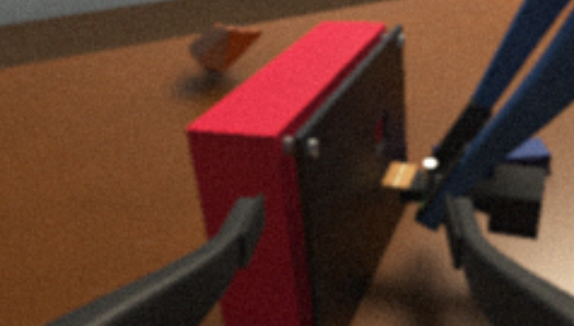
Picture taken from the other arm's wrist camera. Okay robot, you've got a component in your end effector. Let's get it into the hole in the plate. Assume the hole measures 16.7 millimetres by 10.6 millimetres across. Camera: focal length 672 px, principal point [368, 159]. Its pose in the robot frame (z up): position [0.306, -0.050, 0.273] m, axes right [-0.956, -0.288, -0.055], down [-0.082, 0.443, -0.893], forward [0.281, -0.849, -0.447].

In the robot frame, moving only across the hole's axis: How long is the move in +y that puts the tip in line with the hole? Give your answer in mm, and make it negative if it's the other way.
-0.3
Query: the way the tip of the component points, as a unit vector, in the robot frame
[1.00, -0.01, 0.04]
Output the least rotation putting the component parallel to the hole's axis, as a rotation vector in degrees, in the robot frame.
[0, 3, 1]
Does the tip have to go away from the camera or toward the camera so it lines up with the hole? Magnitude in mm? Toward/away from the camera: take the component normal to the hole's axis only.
Hard to tell from this view: somewhere between 21.0 mm toward and 6.0 mm toward. A closer look or another angle would help.
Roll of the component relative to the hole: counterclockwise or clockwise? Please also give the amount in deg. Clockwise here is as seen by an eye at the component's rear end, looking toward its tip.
Can't tell exactly from this view: probably between 2 degrees counterclockwise and 32 degrees counterclockwise. I'd look again from closer, or from another side.
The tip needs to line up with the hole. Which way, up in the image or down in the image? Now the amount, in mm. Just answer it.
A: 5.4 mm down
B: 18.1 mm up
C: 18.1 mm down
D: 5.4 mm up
B
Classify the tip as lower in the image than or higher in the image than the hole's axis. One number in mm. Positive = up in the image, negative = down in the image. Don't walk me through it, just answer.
-18.1
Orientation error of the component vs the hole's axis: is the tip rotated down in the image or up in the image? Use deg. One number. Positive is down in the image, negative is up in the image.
-3
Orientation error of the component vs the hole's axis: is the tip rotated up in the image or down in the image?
up
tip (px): [387, 182]
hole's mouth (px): [382, 133]
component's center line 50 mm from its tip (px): [522, 201]
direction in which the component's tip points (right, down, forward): [-0.95, -0.13, 0.27]
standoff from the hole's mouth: 1.0 mm
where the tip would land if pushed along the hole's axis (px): [384, 182]
